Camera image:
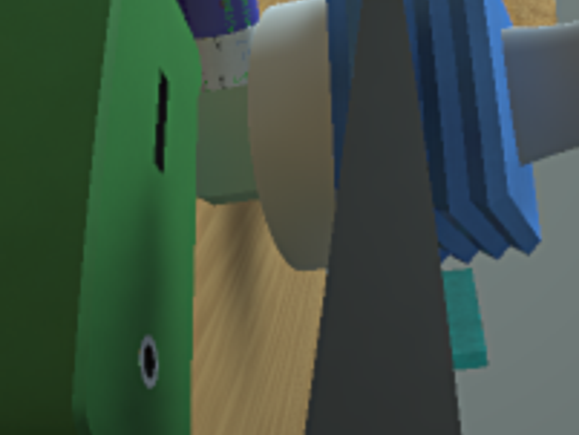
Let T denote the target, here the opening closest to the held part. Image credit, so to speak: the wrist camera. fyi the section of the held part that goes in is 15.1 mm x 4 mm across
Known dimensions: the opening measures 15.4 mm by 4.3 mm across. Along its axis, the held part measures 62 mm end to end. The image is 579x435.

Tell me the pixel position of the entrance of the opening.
(161, 120)

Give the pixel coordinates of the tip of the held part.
(203, 149)

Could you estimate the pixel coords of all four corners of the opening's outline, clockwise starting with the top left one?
(160, 67), (168, 82), (163, 176), (153, 162)

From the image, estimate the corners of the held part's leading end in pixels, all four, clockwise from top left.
(197, 96), (210, 105), (209, 203), (195, 196)

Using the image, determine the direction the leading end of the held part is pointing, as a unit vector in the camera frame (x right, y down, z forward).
[-0.92, 0.20, 0.33]

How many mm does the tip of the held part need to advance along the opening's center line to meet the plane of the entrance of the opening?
6 mm

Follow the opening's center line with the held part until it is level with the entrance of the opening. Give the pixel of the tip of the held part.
(159, 153)

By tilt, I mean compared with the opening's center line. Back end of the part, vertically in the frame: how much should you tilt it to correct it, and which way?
3°, down

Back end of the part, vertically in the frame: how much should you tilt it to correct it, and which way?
3°, down

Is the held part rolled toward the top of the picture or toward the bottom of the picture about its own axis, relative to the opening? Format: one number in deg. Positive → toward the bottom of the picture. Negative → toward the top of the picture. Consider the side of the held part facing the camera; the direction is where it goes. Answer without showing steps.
9

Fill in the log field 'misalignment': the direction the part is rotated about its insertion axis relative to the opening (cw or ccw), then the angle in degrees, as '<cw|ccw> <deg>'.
ccw 9

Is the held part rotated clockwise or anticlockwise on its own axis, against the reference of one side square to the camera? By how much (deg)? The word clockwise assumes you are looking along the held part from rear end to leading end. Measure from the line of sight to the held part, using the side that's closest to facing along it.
22° clockwise

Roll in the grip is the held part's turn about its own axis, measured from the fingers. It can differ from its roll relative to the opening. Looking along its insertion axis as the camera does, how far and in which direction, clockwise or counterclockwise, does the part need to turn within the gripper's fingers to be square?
It needs to turn 12° clockwise in the fingers.

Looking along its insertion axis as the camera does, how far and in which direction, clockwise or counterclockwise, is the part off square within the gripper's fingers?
It's 12° counterclockwise off square in the fingers.

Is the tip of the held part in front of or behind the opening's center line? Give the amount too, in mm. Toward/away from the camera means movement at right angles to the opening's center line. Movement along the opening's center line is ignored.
2 mm in front

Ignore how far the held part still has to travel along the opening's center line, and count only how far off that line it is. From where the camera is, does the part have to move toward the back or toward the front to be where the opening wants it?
back

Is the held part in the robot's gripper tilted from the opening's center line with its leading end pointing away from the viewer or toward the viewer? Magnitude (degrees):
12° away

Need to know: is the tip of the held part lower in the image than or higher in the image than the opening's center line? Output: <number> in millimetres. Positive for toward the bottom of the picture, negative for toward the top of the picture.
5

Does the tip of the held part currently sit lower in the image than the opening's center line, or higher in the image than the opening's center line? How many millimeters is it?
5 mm lower
